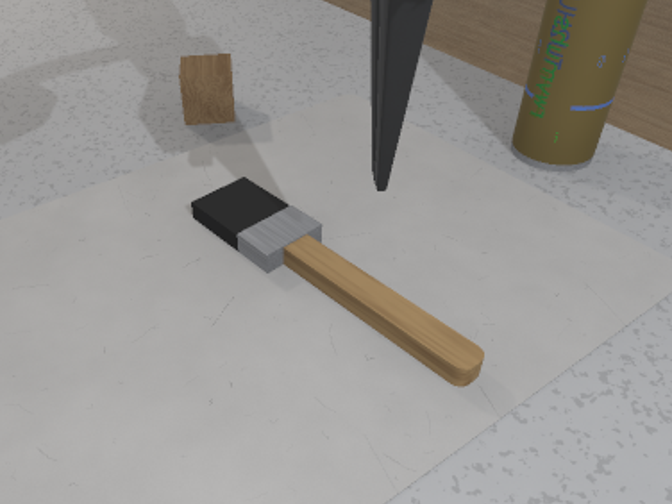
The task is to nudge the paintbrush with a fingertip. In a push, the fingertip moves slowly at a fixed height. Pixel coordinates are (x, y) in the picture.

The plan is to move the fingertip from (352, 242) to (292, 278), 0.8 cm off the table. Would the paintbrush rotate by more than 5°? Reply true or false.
true
